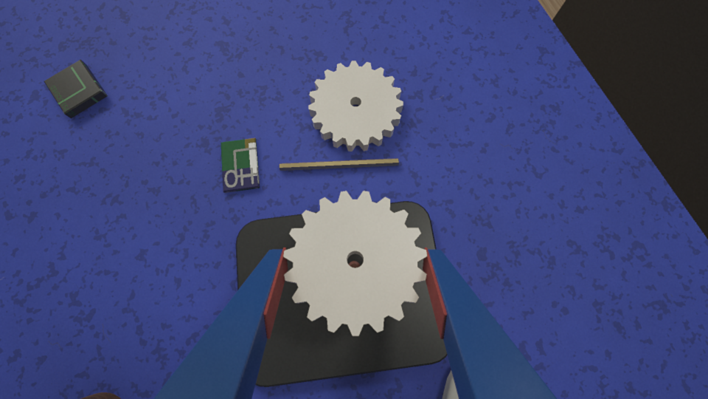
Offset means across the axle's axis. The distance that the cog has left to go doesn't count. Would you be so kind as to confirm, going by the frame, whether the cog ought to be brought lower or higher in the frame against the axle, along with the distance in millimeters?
Lower, 0.6 mm
